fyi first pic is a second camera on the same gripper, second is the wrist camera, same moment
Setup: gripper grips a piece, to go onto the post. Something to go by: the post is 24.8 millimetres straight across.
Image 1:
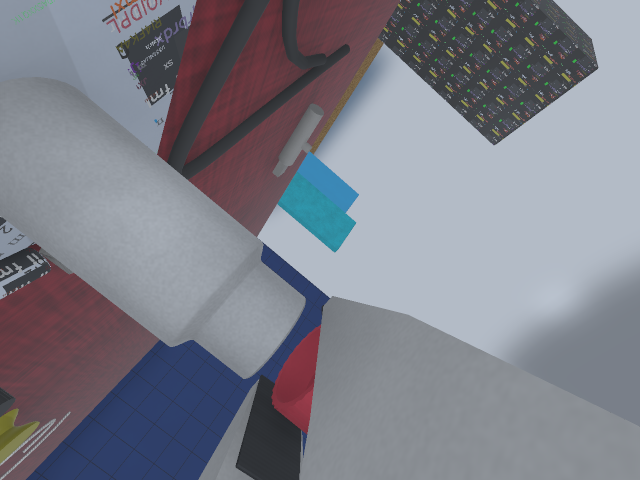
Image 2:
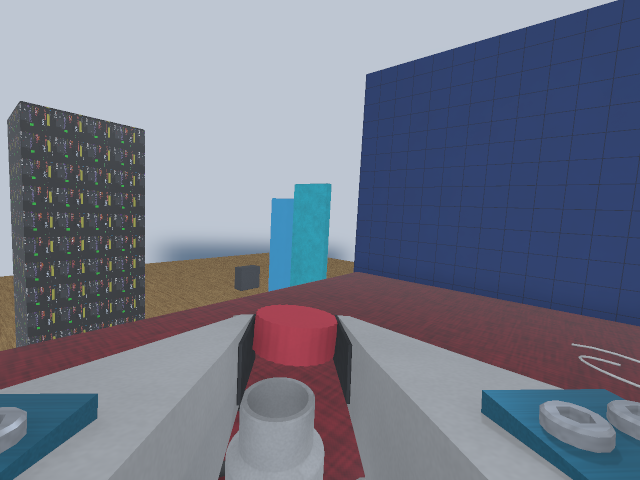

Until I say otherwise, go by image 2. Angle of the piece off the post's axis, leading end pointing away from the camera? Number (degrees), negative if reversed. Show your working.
Leading end at (293, 348)
10 mm back along its center line: (297, 320)
If it were straight, that would be at (294, 321)
The difference has a component of 0.8 px further from the camera
At about 1.02 px/mm, that's 0.8 / 1.02 = 0.8 mm
Its tail end leans asin(0.8 / 10) = 5° that way, so its leading end points nearer to the camera
So: -5

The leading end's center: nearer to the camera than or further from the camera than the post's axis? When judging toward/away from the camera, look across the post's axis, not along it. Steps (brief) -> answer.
Image 2: leading end at (293, 348), post at (278, 397)
Image 1: leading end at (306, 360), post at (276, 336)
Let g be the gap along the axis, d the offset away from image 2's camera, and s the offset to the right in image 2
s ≈ 4.5 mm
In image 2 it looks 15.5 mm out along the axis: 0.84 g + 0.55 d - 0.01 s = 15.5
In image 1 it looks 11.3 mm out along the axis: 0.99 g - 0.14 d - 0.07 s = 11.3
Solving: g = 12.9 mm, d = 8.5 mm
So: Further

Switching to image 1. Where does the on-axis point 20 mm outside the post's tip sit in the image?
(334, 383)

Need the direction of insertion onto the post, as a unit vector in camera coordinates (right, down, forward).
[-0.76, -0.64, -0.07]

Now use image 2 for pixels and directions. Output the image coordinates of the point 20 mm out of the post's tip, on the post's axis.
(280, 339)

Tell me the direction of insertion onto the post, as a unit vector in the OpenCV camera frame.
[-0.05, 0.99, 0.09]

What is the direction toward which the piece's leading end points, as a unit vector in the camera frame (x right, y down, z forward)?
[-0.12, 0.99, 0.01]

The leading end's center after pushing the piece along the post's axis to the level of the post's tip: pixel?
(292, 382)

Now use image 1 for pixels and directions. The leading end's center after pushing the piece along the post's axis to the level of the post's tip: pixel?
(272, 333)
